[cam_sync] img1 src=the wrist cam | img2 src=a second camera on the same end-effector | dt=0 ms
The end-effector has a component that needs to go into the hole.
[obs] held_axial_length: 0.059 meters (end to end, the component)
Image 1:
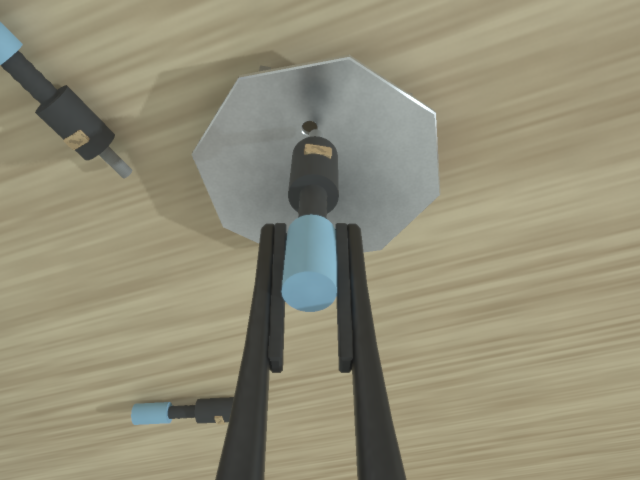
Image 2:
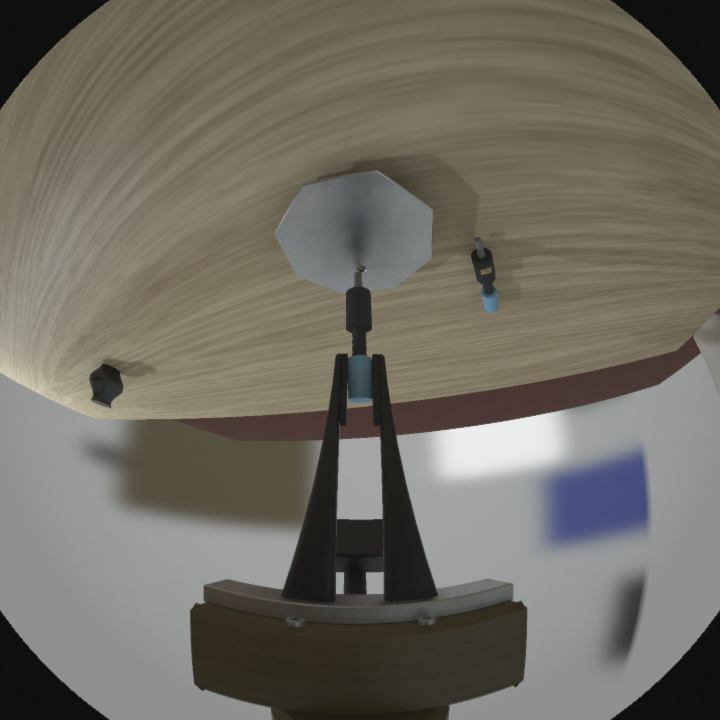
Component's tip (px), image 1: [315, 135]
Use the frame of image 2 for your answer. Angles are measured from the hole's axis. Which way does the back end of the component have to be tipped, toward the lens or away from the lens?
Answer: Toward the lens
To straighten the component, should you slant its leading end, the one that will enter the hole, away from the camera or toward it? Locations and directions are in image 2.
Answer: away
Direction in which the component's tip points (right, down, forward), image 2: [-0.02, -0.94, 0.34]
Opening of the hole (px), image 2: [361, 268]
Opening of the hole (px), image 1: [309, 128]
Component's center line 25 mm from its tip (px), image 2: [358, 320]
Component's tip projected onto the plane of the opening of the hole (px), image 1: [316, 128]
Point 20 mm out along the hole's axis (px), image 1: [308, 174]
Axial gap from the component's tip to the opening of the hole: 3.4 mm
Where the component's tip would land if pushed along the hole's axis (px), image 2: [357, 268]
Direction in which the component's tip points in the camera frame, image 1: [0.03, -0.60, 0.80]
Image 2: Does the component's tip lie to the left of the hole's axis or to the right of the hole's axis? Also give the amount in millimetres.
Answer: Left, 1.6 mm
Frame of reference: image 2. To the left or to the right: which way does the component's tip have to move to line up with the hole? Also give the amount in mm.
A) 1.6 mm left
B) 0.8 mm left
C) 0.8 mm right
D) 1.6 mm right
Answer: D
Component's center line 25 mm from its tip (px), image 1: [313, 187]
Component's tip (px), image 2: [357, 274]
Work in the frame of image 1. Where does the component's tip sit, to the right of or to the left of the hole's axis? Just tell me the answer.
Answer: Right
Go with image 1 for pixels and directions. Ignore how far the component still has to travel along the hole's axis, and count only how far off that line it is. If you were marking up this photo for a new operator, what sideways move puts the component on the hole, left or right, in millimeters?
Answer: Left, 1.6 mm
